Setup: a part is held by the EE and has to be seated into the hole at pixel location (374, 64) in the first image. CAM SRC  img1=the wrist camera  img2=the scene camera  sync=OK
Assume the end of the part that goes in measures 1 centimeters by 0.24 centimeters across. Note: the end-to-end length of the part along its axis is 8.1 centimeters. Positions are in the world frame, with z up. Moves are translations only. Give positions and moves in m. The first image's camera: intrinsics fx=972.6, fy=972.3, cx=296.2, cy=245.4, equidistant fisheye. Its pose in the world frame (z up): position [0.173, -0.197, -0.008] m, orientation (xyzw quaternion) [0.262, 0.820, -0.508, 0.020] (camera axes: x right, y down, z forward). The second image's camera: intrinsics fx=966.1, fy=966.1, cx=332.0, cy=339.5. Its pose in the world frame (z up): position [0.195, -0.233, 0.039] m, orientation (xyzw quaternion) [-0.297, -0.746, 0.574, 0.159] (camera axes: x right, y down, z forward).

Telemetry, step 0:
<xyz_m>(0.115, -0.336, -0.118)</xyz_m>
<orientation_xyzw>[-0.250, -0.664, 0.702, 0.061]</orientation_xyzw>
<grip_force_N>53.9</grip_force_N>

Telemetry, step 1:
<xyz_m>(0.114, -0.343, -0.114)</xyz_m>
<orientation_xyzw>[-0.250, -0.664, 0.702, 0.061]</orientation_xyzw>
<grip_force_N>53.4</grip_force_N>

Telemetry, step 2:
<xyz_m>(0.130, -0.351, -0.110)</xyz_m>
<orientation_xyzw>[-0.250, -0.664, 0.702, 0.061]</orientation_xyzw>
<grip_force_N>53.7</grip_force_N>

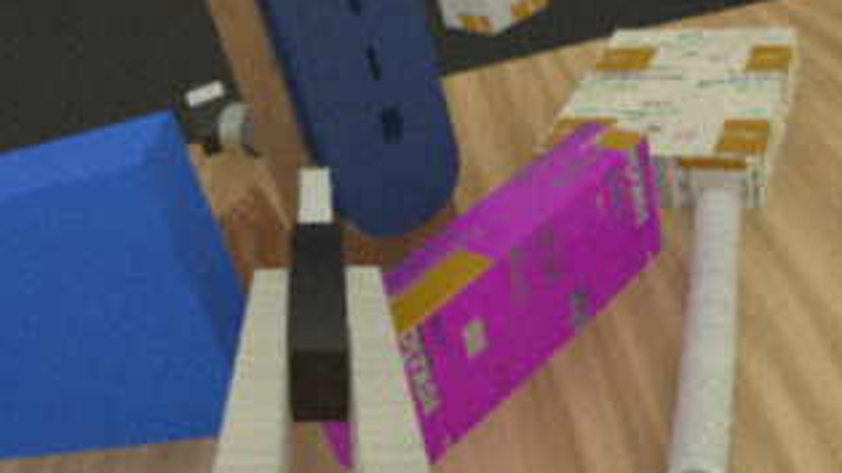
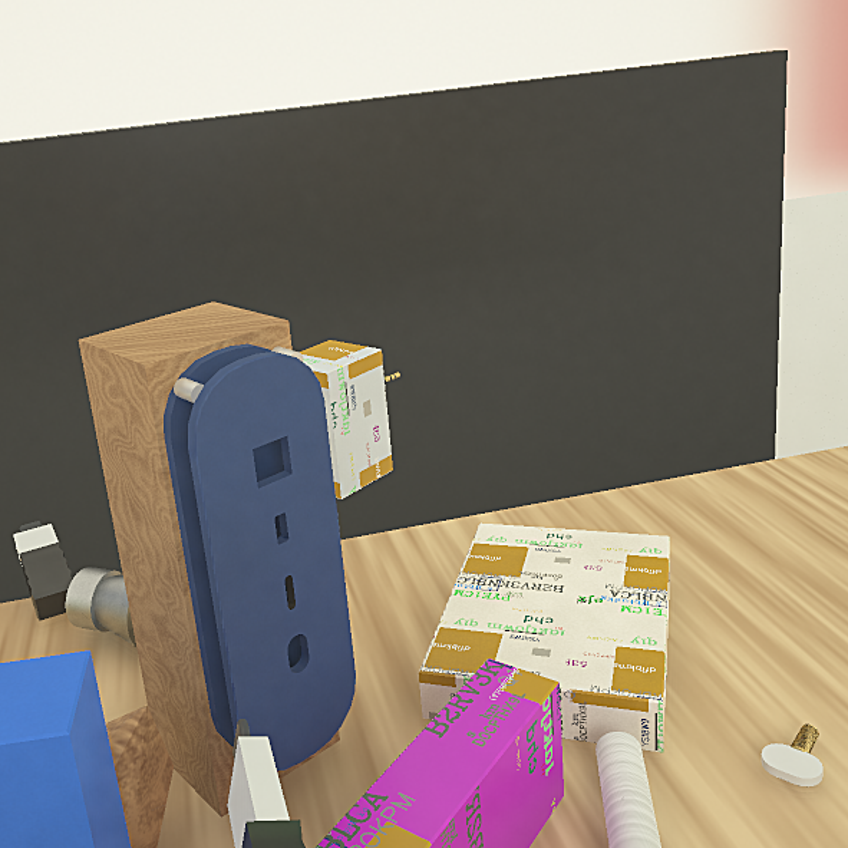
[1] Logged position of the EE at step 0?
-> (0.115, -0.336, -0.118)
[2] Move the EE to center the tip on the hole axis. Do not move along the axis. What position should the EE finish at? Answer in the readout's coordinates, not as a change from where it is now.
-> (0.095, -0.351, -0.099)
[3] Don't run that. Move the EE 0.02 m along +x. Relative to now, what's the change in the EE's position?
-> (0.020, 0.000, 0.000)
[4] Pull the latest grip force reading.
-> 53.7 N
